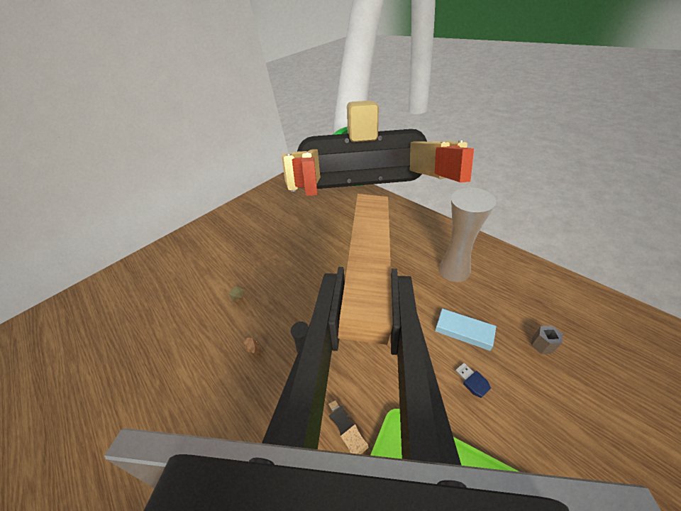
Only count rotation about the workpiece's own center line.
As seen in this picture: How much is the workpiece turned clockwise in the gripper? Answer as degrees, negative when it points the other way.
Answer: 7
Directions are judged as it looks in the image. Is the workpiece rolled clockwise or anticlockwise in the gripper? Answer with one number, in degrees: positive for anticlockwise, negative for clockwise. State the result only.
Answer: -7
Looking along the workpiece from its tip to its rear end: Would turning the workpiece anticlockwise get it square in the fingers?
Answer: no
